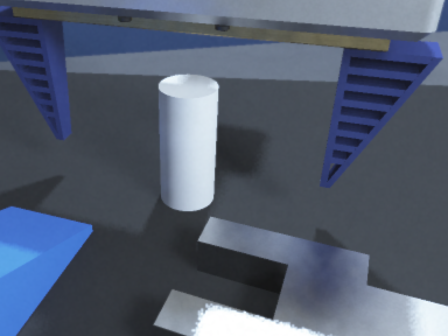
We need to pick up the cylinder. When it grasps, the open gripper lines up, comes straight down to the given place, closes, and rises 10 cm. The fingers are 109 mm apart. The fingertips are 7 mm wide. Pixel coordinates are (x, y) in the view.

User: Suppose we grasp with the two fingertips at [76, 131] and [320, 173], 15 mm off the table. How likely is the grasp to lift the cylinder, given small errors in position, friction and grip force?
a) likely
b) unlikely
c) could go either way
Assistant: c
